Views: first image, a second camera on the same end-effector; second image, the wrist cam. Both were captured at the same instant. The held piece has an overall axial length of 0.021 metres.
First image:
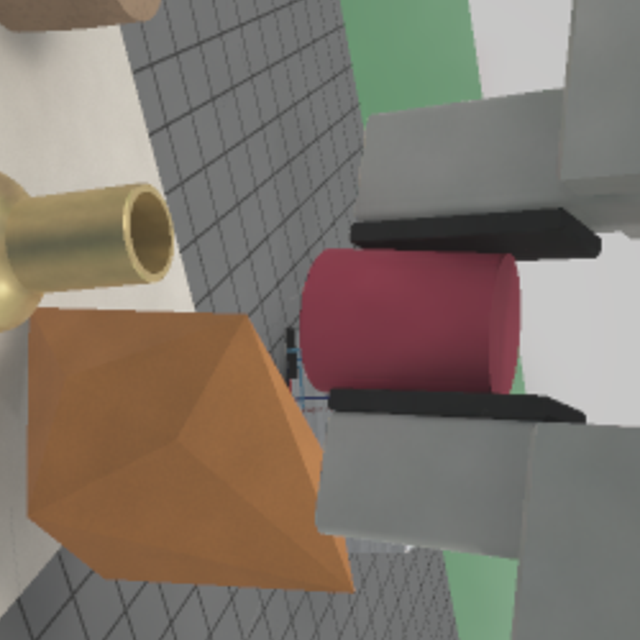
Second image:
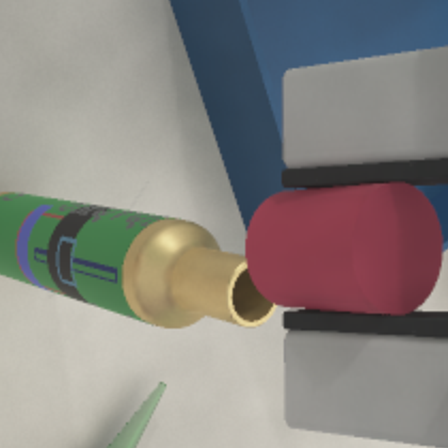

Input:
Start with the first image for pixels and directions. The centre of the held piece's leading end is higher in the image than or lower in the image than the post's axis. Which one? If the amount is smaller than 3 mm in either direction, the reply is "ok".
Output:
lower

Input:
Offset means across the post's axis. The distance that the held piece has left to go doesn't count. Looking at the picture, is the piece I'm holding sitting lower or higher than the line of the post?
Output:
lower

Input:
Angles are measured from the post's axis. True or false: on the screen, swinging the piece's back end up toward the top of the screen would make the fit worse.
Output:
False

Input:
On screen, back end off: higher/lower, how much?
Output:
Lower, 7°

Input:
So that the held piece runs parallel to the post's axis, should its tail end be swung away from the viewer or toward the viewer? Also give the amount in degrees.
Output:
away, 1°

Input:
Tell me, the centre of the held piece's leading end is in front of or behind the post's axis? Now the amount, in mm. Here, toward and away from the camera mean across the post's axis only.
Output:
behind, 6 mm
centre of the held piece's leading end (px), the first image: (325, 320)
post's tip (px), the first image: (151, 232)
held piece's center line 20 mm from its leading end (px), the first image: (495, 329)
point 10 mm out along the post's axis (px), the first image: (228, 224)
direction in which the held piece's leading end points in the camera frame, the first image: [-0.93, -0.06, 0.36]
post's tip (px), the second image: (254, 293)
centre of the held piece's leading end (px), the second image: (289, 249)
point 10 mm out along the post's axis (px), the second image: (294, 303)
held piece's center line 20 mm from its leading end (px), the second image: (392, 248)
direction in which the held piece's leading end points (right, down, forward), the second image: [-0.63, -0.01, 0.78]
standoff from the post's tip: 18 mm
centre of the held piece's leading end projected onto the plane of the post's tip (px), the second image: (213, 235)
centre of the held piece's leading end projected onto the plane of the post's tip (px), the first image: (185, 330)
